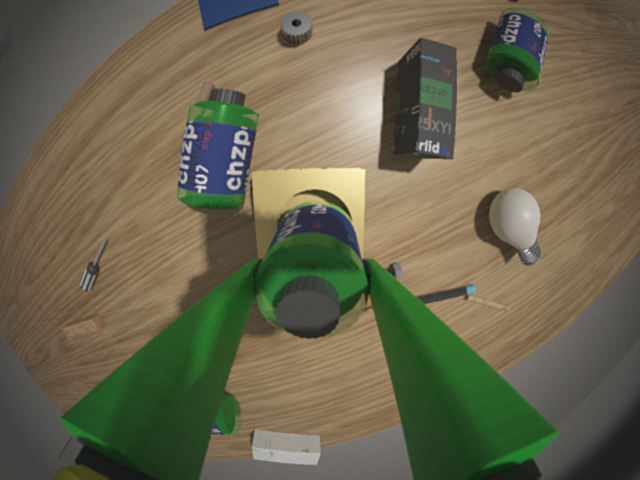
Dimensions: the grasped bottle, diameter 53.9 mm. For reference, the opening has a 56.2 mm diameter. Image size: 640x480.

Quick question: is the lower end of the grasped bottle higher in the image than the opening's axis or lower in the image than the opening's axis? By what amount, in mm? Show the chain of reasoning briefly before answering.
Leading end at (317, 237), opening at (314, 227)
Gap along the axis ≈ 11.8 mm
Pushed straight in, it lands at (316, 232)
Its miss has a component of 5.9 px down in the image
Scale that way ≈ 1.31 px/mm
Offset = 5.9 / 1.31 = 4.5 mm
Answer: lower, 4.5 mm
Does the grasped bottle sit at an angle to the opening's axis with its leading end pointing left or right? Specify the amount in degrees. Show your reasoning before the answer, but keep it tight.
Leading end at (317, 237)
50 mm back along its center line: (312, 274)
If it were straight, that would be at (318, 264)
The difference has a component of 5.9 px left
At about 1.92 px/mm, that's 5.9 / 1.92 = 3.1 mm
Its back end leans asin(3.1 / 50) = 4° that way, so its leading end points right
Answer: right, 4°
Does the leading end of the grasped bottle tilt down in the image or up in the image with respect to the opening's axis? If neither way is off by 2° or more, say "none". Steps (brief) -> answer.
Leading end at (317, 237)
50 mm back along its center line: (312, 274)
If it were straight, that would be at (318, 264)
The difference has a component of 10.3 px down in the image
At about 1.76 px/mm, that's 10.3 / 1.76 = 5.9 mm
Its back end leans asin(5.9 / 50) = 7° that way, so its leading end points up in the image
Answer: up
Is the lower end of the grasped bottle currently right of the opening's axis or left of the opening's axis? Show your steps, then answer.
Leading end at (317, 237), opening at (314, 227)
Gap along the axis ≈ 11.8 mm
Pushed straight in, it lands at (316, 232)
Its miss has a component of 1.9 px right
Scale that way ≈ 1.36 px/mm
Offset = 1.9 / 1.36 = 1.4 mm
Answer: right
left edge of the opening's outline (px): (277, 227)
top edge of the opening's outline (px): (314, 189)
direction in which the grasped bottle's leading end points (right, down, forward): [0.04, -0.40, 0.92]
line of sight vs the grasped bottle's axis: 23°
